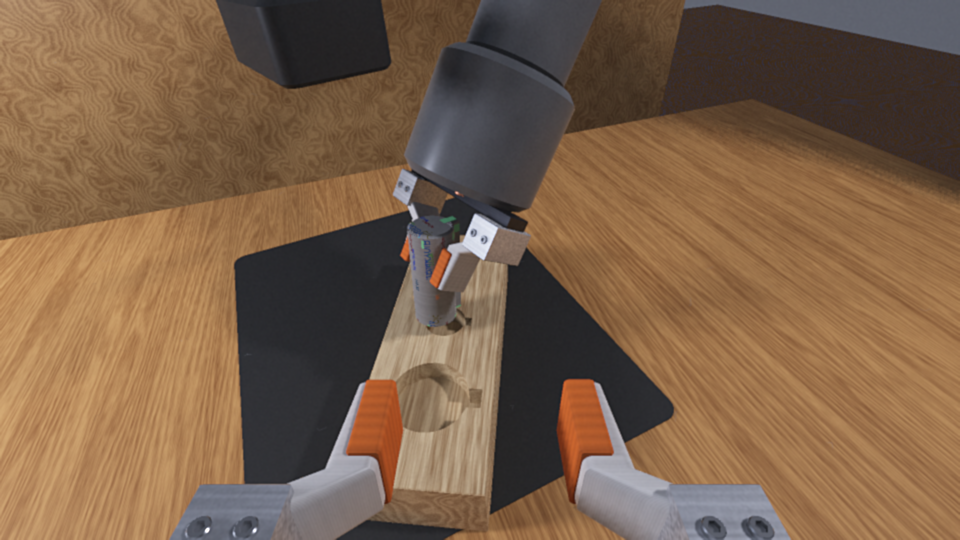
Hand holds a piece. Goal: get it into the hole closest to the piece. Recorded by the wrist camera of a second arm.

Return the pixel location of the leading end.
[436, 314]
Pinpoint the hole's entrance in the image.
[445, 320]
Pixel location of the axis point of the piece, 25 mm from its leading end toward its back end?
[434, 280]
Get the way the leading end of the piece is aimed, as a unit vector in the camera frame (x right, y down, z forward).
[-0.01, 0.83, 0.56]
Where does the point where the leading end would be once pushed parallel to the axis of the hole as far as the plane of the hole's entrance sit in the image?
[437, 322]
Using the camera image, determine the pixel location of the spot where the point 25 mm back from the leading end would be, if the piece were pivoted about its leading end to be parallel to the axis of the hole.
[431, 283]
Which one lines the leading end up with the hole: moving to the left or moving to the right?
right
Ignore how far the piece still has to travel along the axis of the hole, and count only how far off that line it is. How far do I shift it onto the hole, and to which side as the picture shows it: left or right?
5 mm to the right
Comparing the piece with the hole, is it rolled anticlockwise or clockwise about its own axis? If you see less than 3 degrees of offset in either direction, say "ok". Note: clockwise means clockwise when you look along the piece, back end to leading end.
anticlockwise
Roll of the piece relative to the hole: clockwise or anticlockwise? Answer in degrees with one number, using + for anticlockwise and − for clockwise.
43
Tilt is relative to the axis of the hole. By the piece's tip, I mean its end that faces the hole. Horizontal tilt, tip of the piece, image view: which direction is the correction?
Right
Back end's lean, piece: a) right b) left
a
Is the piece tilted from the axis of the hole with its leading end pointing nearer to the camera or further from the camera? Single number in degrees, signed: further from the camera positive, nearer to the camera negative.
-5
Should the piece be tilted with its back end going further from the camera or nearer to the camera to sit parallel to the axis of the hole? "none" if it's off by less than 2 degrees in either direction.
nearer
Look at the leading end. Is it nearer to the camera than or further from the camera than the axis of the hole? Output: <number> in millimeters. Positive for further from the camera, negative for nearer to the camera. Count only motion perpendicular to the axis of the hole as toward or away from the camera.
-1
